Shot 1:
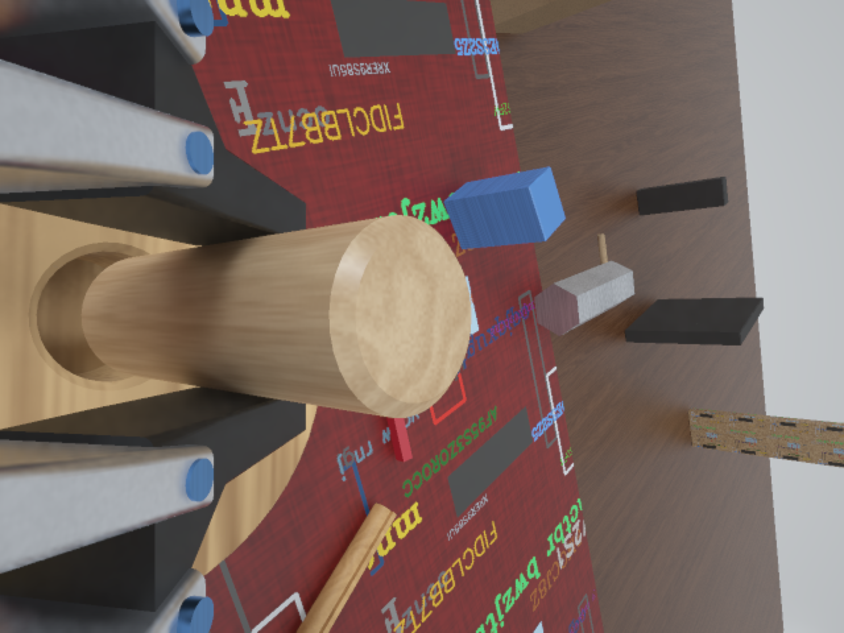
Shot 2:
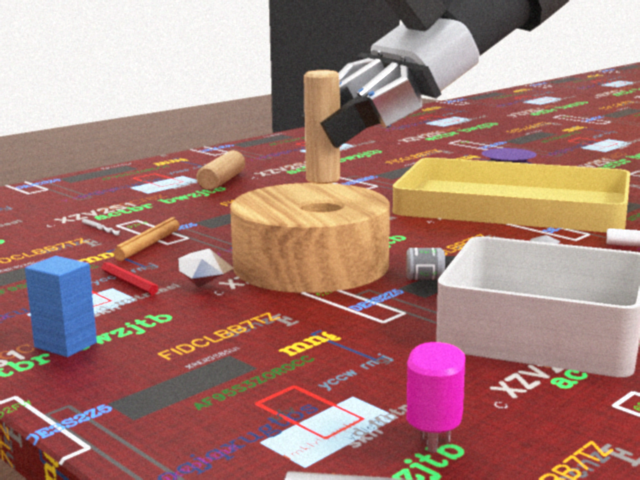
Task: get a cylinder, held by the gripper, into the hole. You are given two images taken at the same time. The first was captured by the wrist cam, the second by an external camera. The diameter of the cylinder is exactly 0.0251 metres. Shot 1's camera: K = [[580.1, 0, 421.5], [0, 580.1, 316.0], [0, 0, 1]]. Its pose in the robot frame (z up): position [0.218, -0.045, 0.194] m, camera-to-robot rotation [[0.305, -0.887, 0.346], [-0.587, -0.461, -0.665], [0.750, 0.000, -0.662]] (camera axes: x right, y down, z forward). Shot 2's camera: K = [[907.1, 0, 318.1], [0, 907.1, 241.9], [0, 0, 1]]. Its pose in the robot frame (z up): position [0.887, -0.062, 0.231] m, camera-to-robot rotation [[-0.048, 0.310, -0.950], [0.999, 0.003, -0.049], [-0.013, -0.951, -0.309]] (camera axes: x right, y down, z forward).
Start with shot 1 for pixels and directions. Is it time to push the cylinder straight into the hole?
Yes. It's lined up and straight, so push it straight in.
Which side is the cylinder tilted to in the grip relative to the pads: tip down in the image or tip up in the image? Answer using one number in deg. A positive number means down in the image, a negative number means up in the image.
0
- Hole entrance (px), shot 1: (115, 316)
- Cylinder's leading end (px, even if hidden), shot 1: (143, 316)
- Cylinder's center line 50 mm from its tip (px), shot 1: (283, 316)
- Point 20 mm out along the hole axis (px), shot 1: (152, 316)
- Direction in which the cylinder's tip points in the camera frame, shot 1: [-0.75, 0.00, 0.66]
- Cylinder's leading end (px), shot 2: (323, 180)
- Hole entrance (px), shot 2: (321, 205)
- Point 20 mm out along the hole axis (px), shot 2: (321, 179)
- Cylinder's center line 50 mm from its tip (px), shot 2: (322, 112)
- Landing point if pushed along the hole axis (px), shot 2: (323, 205)
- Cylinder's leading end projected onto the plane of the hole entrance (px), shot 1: (108, 316)
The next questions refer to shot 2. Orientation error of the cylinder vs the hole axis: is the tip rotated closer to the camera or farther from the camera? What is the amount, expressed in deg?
0 degrees
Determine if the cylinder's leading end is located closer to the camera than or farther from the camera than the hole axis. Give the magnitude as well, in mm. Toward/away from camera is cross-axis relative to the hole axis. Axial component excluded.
Farther, 0.6 mm
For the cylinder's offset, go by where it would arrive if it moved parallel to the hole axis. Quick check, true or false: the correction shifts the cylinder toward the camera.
True
